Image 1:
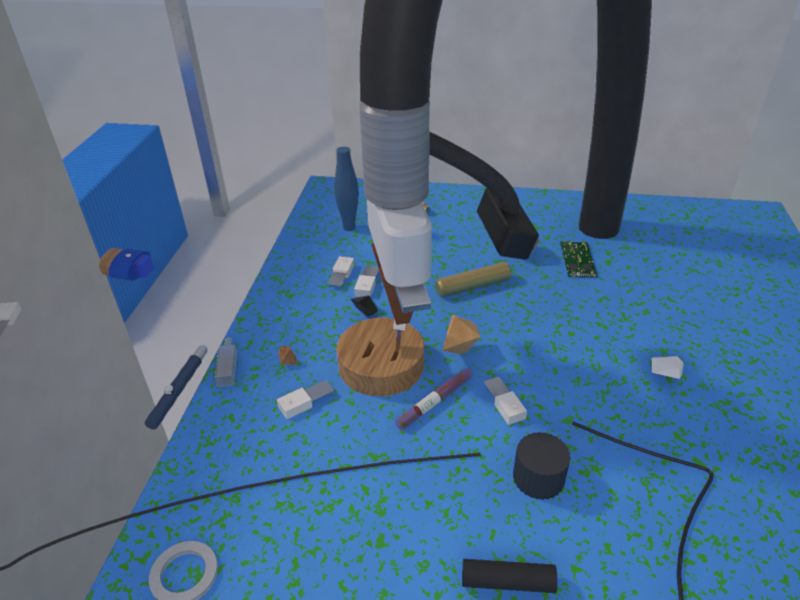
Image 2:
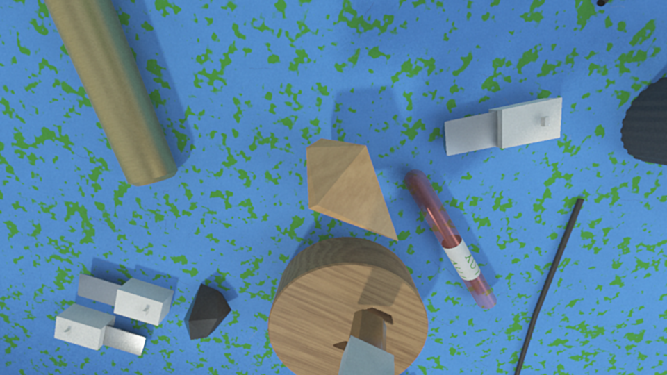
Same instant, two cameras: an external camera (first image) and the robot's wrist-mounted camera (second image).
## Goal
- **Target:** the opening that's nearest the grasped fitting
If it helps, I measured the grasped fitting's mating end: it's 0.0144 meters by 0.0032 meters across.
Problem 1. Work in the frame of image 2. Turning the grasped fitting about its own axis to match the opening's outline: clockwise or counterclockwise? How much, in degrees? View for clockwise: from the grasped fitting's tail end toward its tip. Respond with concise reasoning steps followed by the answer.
Across its tip, its midline runs from x=356, y=309 to x=386, y=322
Matched to the opening, that would run from x=357, y=307 to x=385, y=324
So it's rolled about 9° counterclockwise
=> Clockwise, 9°
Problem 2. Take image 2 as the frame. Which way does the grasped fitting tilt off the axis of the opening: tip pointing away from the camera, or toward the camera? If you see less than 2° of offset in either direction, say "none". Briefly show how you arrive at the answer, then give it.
Tip at x=371, y=316
20 mm back along its center line: x=367, y=353
If it were straight, that would be at x=379, y=361
The difference has a component of 7.7 px toward the camera
At about 2.17 px/mm, that's 7.7 / 2.17 = 3.5 mm
Its tail end leans asin(3.5 / 20) = 10° that way, so its tip points away from the camera
=> Away
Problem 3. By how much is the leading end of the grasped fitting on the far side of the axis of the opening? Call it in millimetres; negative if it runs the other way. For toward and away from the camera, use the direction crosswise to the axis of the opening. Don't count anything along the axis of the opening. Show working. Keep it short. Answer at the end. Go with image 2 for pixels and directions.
Image 2: tip at x=371, y=316, opening at x=379, y=315
Image 1: tip at x=398, y=347, opening at x=395, y=355
Let g be the gap along the axis, d the offset away from image 2's camera, and s the offset to the right in image 2
s ≈ -3.6 mm
In image 2 it looks -0.2 mm out along the axis: 0.7 g + 0.71 d + 0.01 s = -0.2
In image 1 it looks 6.0 mm out along the axis: 0.72 g - 0.24 d - 0.65 s = 6.0
Solving: g = 3.8 mm, d = -3.9 mm
=> -3.9
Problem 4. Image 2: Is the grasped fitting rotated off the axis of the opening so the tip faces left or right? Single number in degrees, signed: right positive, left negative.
10
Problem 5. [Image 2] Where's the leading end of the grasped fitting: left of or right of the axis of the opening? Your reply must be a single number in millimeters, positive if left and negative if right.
3.6
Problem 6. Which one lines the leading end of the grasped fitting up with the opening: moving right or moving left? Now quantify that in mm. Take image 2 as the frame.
Right, 3.6 mm
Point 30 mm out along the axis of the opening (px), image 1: x=394, y=327
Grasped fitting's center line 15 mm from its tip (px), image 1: x=399, y=331
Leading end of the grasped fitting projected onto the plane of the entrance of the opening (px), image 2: x=370, y=309
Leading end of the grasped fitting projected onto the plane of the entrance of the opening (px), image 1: x=398, y=351
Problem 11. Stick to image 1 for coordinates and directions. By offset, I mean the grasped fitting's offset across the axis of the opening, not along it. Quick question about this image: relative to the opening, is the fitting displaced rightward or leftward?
It's displaced rightward.
